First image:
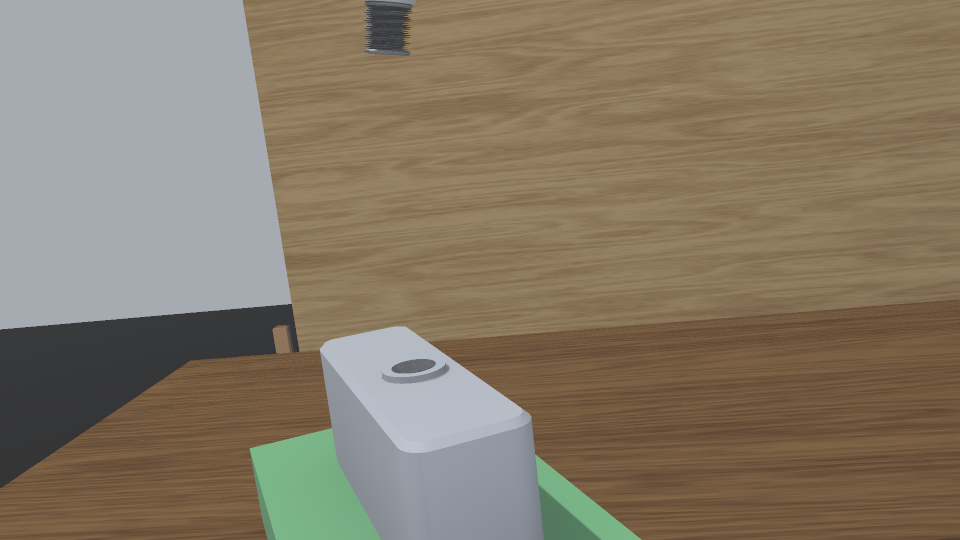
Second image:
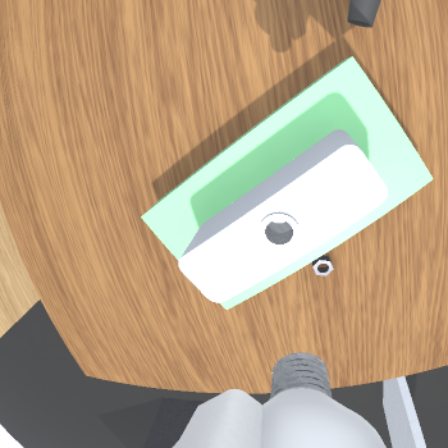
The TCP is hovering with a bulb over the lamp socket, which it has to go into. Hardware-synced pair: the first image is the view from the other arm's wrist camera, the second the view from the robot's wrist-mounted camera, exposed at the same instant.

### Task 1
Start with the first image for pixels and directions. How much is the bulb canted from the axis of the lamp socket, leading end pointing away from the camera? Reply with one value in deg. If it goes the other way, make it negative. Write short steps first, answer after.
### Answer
If it were straight, the bulb would be seen about 95° from end-on
It's seen about 91° from end-on
Its rear end leans 95 - 91 = 4° towards the camera, so its leading end points away from the camera
=> +4
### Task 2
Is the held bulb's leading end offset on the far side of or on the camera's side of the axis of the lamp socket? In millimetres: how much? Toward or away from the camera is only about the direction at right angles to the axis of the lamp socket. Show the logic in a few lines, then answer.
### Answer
The first image: leading end at (387, 54), lamp socket at (413, 366)
The second image: leading end at (300, 371), lamp socket at (279, 232)
Let g be the gap along the axis, d the offset away from the first image's camera, and s the offset to the right in the first image
s ≈ 3.8 mm
In the first image it looks 76.8 mm out along the axis: 0.95 g + 0.3 d = 76.8
In the second image it looks 8.4 mm across the axis (right is positive): -0.88 d - 0.48 s = 8.4
Solving: g = 84.5 mm, d = -11.6 mm
=> 11.6 mm to the camera's side
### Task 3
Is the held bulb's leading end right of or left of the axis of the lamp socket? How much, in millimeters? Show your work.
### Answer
Leading end at (387, 54), lamp socket at (413, 366)
Gap along the axis ≈ 84.1 mm
Pushed straight in, it lands at (429, 377)
Its miss has a component of 13.8 px right
Scale that way ≈ 3.65 px/mm
Offset = 13.8 / 3.65 = 3.8 mm
=> 3.8 mm right
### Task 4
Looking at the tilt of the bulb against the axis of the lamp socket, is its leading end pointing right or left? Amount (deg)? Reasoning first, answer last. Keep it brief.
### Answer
Leading end at (387, 54)
10 mm back along its center line: (388, 12)
If it were straight, that would be at (381, 12)
The difference has a component of 6.9 px right
At about 4.1 px/mm, that's 6.9 / 4.1 = 1.7 mm
Its rear end leans asin(1.7 / 10) = 10° that way, so its leading end points left
=> 10 degrees left
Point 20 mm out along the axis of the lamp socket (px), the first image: (404, 297)
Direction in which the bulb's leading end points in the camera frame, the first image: [-0.07, 0.97, 0.25]
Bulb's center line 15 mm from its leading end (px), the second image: (301, 420)
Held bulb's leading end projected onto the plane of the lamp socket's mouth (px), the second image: (300, 217)
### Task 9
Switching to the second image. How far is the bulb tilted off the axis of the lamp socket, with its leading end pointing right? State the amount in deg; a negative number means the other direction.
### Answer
0
